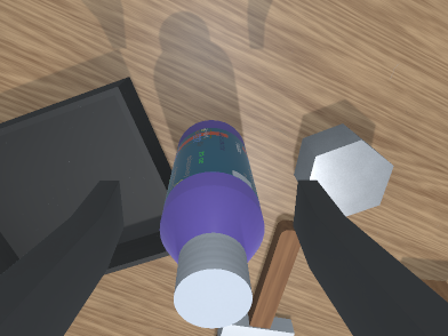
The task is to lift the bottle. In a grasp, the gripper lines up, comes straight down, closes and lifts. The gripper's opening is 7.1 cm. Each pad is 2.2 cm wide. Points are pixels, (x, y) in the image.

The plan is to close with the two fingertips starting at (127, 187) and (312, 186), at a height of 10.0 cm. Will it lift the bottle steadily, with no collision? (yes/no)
no
